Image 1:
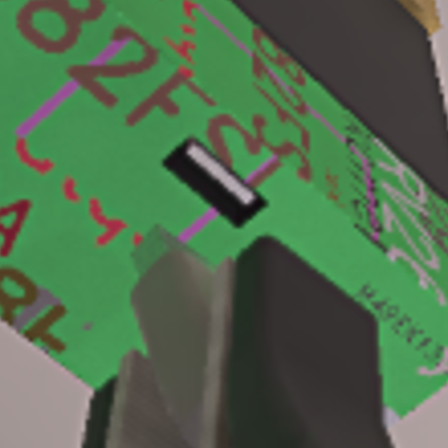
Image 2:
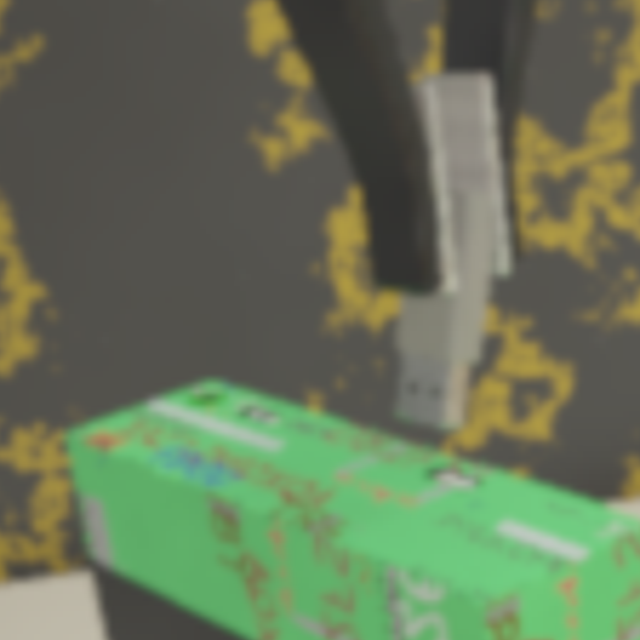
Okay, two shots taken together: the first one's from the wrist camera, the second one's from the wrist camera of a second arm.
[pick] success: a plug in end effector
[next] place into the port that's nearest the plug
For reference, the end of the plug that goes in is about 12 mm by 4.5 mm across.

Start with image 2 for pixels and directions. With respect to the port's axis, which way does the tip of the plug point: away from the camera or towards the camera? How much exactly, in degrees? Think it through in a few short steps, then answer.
If it were straight, the plug would be seen about 70° from end-on
It's seen about 81° from end-on
Its back end leans 81 - 70 = 11° away from the camera, so its tip points towards the camera
Final answer: towards, 11 deg
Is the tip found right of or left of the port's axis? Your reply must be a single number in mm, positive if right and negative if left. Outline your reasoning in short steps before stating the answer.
Tip at [428, 421], port at [452, 477]
Gap along the axis ≈ 12.5 mm
Pushed straight in, it lands at [434, 486]
Its miss has a component of 18.3 px left
Scale that way ≈ 5.5 px/mm
Offset = 18.3 / 5.5 = 3.3 mm
Final answer: -3.3
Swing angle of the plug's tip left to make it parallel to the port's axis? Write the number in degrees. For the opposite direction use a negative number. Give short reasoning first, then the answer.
Tip at [428, 421]
30 mm back along its center line: [448, 254]
If it were straight, that would be at [414, 258]
The difference has a component of 34.9 px right
At about 5.82 px/mm, that's 34.9 / 5.82 = 6.0 mm
Its back end leans asin(6.0 / 30) = 12° that way, so its tip points left
Final answer: -12
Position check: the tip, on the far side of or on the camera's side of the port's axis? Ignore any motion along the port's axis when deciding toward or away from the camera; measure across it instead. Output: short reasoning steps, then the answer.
Image 2: tip at [428, 421], port at [452, 477]
Image 1: tip at [185, 268], port at [215, 182]
Let g be the gap along the axis, d the offset away from image 2's camera, and s the offset to the right in image 2
s ≈ -3.3 mm
In image 2 it looks 10.4 mm out along the axis: 0.93 g + 0.38 d = 10.4
In image 1 it looks 9.3 mm out along the axis: 0.51 g - 0.86 d - 0.08 s = 9.3
Solving: g = 12.5 mm, d = -3.1 mm
Final answer: camera's side
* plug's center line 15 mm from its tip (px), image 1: [208, 322]
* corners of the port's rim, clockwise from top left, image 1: [158, 162], [191, 133], [270, 203], [238, 230]
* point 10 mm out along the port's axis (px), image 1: [214, 229]
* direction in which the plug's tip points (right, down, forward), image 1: [-0.28, -0.31, 0.91]
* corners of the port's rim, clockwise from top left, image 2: [418, 474], [439, 465], [486, 481], [465, 490]
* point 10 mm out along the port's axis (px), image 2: [447, 427]
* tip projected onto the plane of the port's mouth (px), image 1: [188, 208]
